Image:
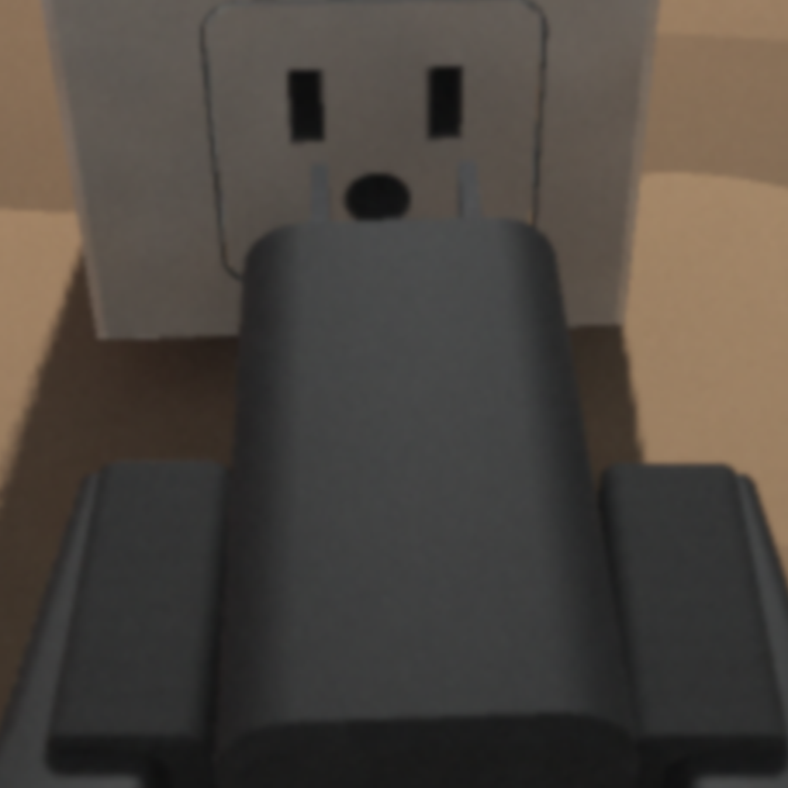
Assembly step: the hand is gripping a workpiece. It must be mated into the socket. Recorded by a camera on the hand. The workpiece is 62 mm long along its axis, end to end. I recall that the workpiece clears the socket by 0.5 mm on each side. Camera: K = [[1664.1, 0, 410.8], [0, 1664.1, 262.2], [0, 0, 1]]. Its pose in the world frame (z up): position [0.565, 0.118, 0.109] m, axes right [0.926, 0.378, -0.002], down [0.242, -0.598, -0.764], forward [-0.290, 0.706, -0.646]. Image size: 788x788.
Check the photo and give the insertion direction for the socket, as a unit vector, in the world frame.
[-0.41, 0.91, 0.00]

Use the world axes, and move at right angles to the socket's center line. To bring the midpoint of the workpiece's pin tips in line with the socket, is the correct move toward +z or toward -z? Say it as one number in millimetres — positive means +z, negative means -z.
1.7

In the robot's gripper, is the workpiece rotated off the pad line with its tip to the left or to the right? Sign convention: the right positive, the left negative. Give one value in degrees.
-2

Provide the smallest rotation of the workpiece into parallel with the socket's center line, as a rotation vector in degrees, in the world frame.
[0, 0, 0]

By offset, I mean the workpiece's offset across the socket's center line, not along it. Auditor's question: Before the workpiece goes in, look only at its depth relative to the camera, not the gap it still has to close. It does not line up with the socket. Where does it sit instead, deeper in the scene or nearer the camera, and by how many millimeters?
Deeper in the scene, 1.7 mm

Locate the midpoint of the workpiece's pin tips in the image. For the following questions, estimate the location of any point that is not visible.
(393, 234)

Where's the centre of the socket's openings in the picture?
(376, 150)

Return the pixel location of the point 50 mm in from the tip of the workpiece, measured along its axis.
(418, 709)

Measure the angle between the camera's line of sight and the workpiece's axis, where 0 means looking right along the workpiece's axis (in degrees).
39°

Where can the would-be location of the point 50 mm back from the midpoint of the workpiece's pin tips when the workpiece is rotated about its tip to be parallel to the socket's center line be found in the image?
(418, 709)

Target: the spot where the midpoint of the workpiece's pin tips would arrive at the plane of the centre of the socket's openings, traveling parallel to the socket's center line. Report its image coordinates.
(390, 164)

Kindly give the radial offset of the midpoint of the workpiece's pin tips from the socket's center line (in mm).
2.1 mm
